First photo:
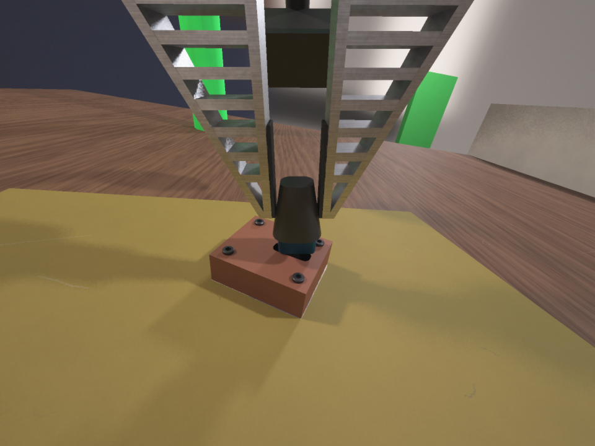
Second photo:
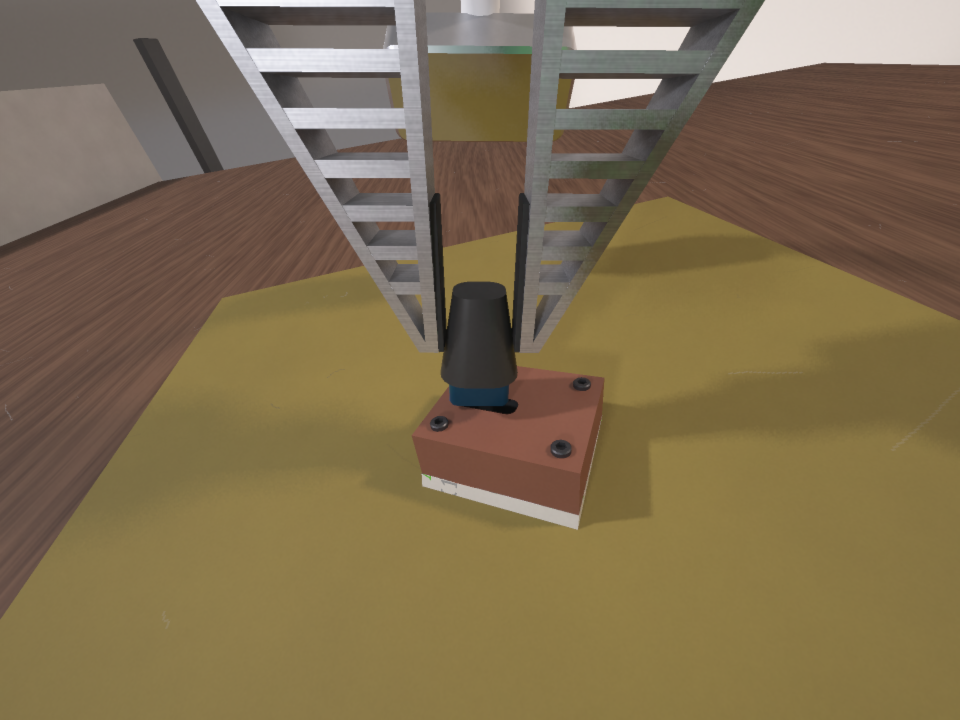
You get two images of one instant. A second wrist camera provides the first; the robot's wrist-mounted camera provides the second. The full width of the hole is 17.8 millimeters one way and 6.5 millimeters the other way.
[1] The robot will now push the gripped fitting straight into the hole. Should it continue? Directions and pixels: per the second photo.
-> Not yet. Swing the gripped fitting's back end 7 degrees left, pivoting on its tip. Twist it 23 degrees clockwise, as seen from its back end. Move the gripped fitting 2 mm right. Then guide it straight in.

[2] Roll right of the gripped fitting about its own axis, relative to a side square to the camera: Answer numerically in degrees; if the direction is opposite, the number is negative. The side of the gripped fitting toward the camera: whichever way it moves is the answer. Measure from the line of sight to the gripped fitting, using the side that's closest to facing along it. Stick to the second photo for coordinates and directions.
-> 0

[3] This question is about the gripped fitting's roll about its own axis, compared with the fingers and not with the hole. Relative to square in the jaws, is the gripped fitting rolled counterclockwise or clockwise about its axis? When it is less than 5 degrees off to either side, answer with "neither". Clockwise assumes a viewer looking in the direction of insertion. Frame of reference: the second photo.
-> neither
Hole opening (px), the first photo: x=291, y=251
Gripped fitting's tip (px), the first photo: x=296, y=250
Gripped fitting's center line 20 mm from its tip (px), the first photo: x=296, y=211
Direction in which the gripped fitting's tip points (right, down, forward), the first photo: [0.00, 0.84, 0.54]
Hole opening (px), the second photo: x=486, y=402
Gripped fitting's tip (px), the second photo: x=479, y=400
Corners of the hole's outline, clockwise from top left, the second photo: x=463, y=391, x=520, y=400, x=513, y=415, x=453, y=404
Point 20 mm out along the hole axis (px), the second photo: x=478, y=341
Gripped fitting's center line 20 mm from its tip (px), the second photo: x=479, y=338
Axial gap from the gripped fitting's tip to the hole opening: 1 mm
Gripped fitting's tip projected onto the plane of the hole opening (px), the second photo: x=479, y=403
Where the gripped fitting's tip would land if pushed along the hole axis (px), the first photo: x=296, y=252
